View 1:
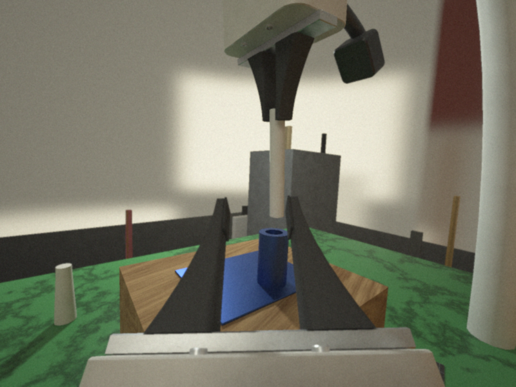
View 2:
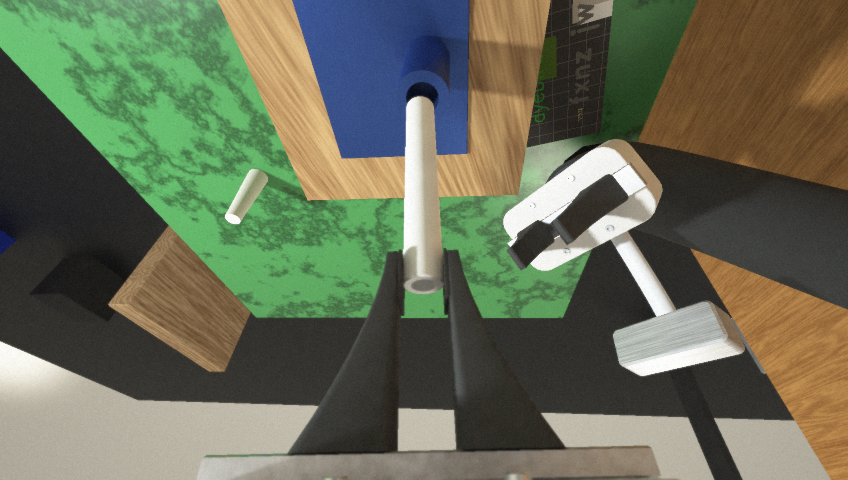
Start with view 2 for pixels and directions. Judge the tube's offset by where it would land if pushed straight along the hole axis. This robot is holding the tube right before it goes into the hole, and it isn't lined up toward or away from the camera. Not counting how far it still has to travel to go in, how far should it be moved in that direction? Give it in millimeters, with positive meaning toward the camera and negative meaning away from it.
-2.3 mm
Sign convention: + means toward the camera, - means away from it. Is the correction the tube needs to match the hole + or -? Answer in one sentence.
The correction is -.
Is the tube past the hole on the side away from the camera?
No
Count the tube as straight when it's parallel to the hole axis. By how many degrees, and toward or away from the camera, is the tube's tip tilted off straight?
6 degrees, toward the camera.
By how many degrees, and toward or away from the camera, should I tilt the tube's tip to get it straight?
6 degrees, away from the camera.
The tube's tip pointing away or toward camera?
toward
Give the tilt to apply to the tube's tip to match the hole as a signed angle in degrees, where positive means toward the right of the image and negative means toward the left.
+5°
